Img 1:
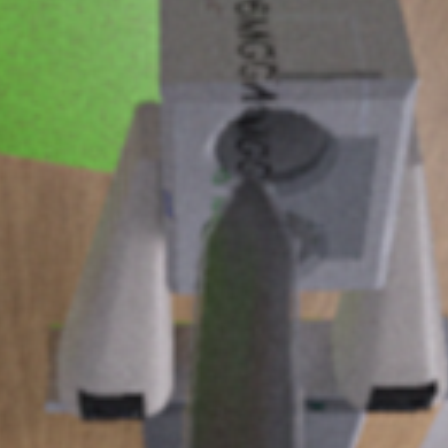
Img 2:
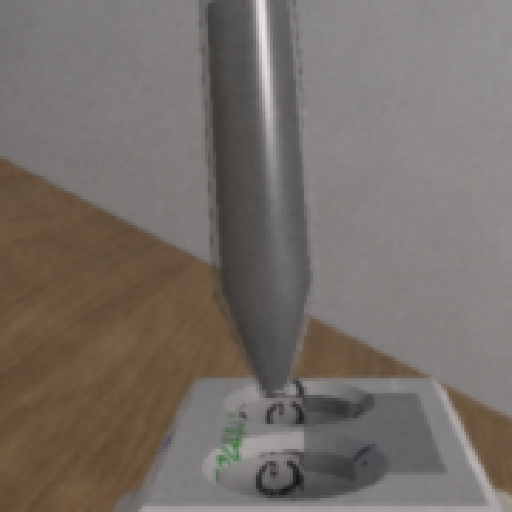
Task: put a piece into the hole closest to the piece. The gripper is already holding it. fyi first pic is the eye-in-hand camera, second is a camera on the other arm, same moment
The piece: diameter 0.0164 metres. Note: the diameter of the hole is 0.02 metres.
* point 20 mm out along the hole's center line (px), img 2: [299, 265]
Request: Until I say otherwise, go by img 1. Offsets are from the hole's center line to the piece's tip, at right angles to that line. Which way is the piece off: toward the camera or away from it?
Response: Away from the camera, 4 mm.
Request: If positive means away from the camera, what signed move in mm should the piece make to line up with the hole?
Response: -4 mm
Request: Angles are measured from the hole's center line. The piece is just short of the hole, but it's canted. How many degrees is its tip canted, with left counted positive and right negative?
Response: -4°
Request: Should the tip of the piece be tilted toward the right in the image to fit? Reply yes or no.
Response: no
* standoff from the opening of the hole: 2 mm
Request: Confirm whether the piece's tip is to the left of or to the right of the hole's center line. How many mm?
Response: 4 mm left
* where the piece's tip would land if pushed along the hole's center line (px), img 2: [273, 410]
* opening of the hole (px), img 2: [299, 401]
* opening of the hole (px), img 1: [271, 154]
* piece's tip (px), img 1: [250, 182]
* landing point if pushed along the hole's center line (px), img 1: [249, 173]
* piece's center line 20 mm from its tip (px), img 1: [247, 268]
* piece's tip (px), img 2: [274, 395]
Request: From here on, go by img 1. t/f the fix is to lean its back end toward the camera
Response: false
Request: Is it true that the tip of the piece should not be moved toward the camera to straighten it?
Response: No
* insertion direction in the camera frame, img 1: [-0.03, -0.63, 0.77]
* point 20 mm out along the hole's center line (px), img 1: [280, 249]
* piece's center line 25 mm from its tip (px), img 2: [262, 221]
